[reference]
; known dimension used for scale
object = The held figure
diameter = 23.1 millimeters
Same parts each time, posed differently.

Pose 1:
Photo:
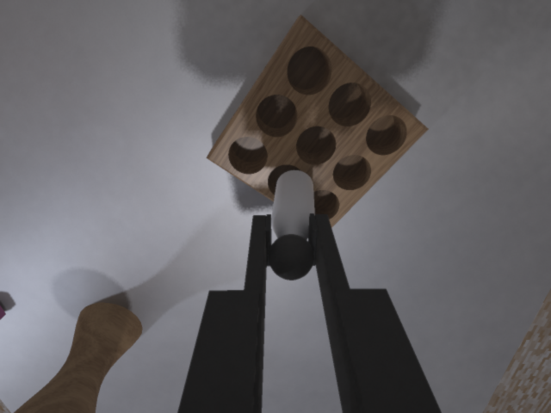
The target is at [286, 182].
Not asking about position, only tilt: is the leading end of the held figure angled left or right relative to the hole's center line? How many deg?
5 degrees right

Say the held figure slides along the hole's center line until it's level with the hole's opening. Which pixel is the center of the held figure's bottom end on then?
[294, 181]

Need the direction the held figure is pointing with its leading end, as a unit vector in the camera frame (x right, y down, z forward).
[0.08, -0.55, 0.83]

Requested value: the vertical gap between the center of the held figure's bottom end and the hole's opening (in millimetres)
7.2

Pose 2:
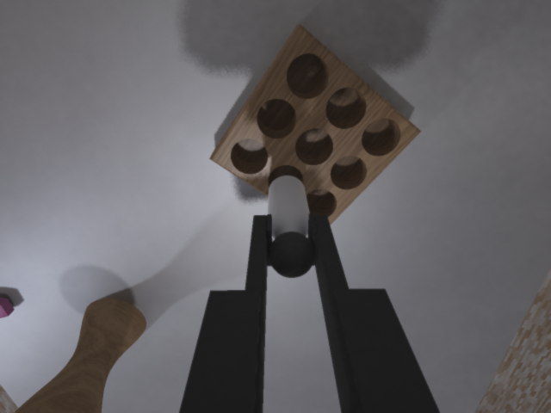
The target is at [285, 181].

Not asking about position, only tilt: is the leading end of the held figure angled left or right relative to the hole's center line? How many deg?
0 degrees

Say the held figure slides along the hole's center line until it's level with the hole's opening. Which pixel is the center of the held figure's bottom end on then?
[285, 181]

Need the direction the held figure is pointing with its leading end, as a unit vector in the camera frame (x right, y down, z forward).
[0.00, -0.48, 0.88]

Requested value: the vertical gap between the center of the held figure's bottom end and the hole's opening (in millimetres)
15.6

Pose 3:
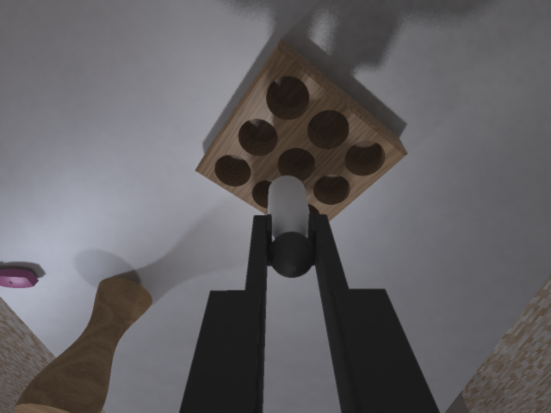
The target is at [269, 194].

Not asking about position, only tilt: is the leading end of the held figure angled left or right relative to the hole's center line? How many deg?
4 degrees left

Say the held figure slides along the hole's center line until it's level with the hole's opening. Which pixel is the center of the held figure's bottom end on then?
[287, 181]

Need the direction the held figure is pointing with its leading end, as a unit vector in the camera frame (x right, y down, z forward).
[0.00, -0.48, 0.88]

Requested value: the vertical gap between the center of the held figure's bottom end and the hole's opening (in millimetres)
12.0

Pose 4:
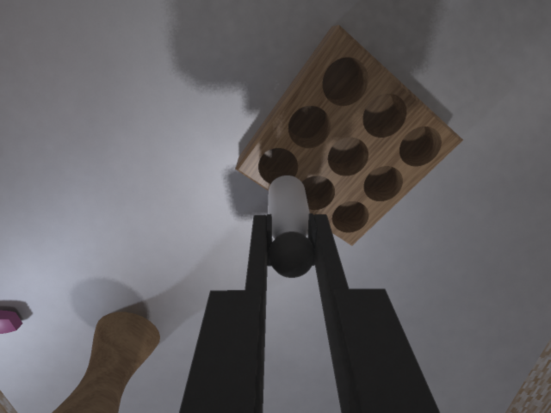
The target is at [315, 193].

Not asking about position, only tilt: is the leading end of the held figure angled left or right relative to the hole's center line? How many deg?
0 degrees

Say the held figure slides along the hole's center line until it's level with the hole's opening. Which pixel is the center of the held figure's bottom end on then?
[286, 191]

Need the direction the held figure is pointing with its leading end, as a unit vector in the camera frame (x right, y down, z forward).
[0.00, -0.48, 0.88]

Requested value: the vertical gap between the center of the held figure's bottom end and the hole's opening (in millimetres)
0.2

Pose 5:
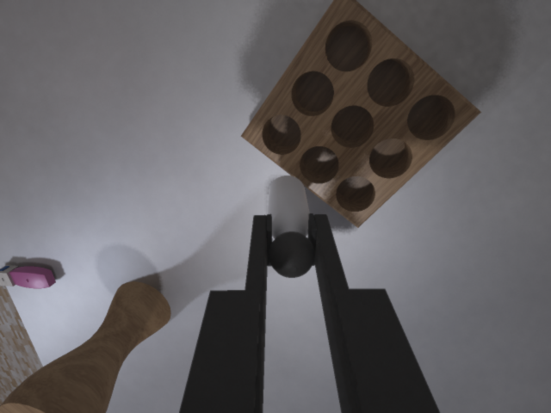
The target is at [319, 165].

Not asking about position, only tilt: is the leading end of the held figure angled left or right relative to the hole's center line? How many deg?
11 degrees left

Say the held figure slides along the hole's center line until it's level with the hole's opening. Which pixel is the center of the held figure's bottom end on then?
[288, 187]

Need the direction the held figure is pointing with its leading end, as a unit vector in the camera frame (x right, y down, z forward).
[0.00, -0.48, 0.88]

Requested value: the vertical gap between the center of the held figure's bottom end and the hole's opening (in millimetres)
8.0
